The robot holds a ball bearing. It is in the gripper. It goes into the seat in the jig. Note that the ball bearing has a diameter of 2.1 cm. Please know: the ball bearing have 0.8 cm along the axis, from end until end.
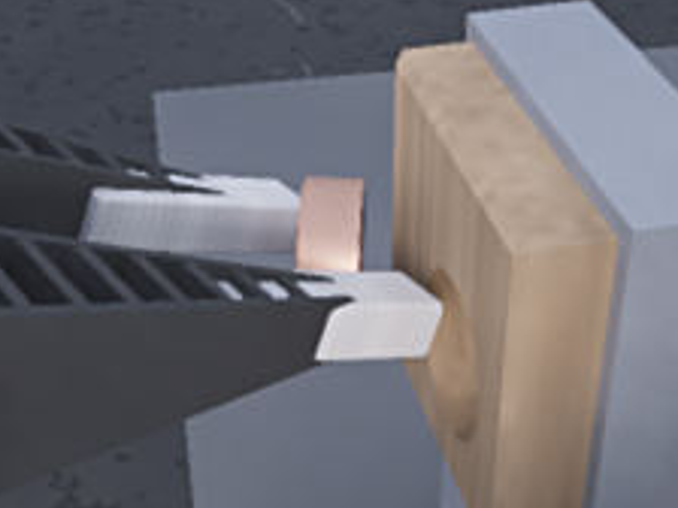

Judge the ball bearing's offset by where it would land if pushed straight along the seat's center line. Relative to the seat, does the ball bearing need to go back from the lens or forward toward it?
Forward toward the lens, 9.1 mm.

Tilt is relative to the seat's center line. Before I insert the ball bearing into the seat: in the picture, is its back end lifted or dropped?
Lifted

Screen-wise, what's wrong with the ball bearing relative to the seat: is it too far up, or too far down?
It's too far up on the screen.

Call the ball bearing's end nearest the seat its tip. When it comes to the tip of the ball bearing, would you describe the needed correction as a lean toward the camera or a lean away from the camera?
Away
